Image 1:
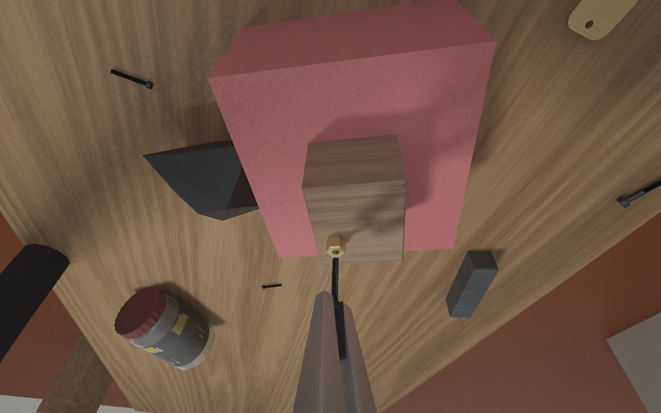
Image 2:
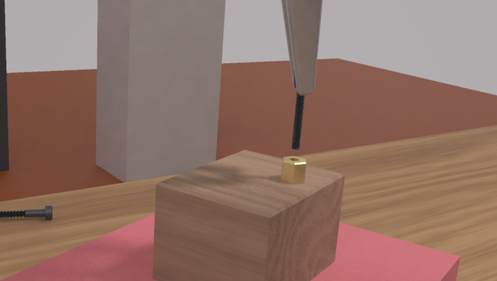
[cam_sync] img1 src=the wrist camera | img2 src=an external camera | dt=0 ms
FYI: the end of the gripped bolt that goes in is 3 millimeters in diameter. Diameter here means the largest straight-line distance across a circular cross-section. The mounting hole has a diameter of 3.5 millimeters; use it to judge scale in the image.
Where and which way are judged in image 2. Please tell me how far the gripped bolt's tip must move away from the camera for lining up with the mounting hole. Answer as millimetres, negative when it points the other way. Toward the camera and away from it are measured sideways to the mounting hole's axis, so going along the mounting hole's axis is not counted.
0.0
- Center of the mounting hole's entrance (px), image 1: (335, 252)
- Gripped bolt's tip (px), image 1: (335, 259)
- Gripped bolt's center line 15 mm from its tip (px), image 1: (334, 288)
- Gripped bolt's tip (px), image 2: (295, 148)
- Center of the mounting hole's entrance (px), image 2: (294, 159)
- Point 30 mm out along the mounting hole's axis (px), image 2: (302, 72)
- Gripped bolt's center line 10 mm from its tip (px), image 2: (298, 120)
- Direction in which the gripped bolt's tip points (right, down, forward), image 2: [-0.07, 0.96, 0.27]
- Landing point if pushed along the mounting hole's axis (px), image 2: (294, 159)
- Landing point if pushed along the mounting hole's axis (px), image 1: (335, 252)
